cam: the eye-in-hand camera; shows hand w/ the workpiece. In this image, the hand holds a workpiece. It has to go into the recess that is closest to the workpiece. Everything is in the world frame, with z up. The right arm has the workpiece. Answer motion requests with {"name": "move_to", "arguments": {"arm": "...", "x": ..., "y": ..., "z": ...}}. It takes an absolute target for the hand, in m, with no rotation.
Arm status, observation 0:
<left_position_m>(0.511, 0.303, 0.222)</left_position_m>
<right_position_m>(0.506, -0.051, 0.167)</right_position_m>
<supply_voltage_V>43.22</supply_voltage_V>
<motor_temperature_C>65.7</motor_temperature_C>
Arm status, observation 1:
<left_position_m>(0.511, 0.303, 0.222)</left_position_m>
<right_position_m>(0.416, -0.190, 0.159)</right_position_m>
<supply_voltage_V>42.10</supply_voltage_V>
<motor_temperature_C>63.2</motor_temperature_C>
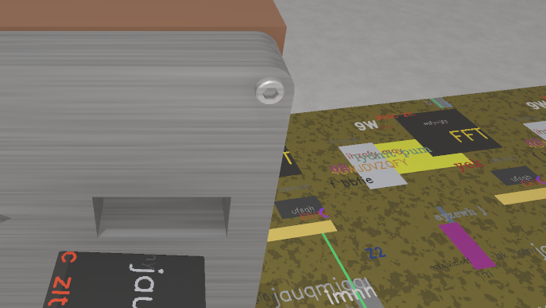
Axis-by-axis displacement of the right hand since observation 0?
(-0.090, -0.139, -0.008)
